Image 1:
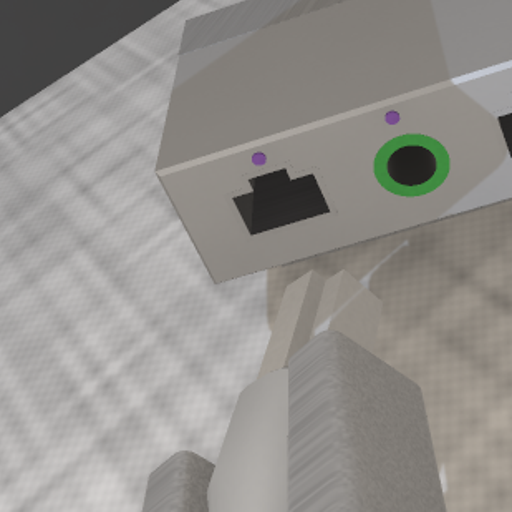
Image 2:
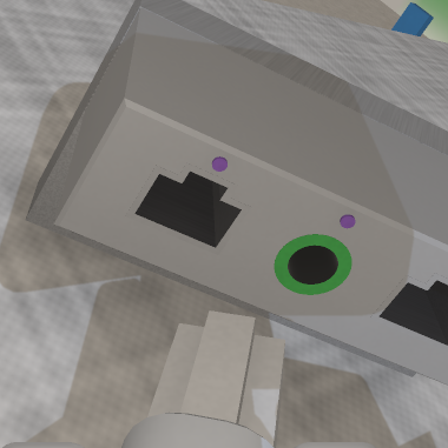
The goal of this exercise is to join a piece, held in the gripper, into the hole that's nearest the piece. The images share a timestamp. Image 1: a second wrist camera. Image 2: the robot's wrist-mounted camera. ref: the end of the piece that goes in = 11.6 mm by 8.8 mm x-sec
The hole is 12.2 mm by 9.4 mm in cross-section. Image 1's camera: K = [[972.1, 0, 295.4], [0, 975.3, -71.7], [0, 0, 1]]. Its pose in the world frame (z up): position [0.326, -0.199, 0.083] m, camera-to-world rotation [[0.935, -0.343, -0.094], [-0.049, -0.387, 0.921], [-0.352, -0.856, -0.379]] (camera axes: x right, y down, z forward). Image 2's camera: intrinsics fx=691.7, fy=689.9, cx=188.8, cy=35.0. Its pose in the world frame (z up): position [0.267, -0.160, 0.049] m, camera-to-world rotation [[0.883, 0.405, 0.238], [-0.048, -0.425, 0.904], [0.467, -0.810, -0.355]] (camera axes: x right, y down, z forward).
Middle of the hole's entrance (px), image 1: (281, 204)
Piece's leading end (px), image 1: (332, 303)
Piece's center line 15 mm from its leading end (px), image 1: (304, 410)
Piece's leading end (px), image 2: (230, 355)
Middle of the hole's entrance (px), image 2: (188, 211)
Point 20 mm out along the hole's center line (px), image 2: (187, 331)
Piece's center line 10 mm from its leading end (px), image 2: (215, 427)
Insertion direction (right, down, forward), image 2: [0.00, -0.40, 0.92]
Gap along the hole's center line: 18.9 mm
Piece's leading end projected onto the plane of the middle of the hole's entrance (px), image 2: (223, 239)
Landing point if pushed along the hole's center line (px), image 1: (328, 202)
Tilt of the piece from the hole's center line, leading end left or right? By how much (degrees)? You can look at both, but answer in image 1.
14° right
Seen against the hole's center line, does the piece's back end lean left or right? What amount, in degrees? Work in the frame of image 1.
14° left
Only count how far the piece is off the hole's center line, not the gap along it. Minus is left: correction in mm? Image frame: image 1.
-6.6 mm
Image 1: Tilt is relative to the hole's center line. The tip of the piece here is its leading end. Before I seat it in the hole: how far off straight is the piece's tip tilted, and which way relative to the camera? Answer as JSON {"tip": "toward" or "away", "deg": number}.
{"tip": "toward", "deg": 4}
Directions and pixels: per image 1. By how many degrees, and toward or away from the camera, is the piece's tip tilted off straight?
4 degrees, toward the camera.
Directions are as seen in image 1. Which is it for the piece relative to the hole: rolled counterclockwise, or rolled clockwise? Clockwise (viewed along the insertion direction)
Counterclockwise
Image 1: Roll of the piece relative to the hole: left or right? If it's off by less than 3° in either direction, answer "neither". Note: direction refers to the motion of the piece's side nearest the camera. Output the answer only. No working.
Left
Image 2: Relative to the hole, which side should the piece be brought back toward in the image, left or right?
Left
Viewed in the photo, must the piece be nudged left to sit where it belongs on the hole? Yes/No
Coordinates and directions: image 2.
Yes
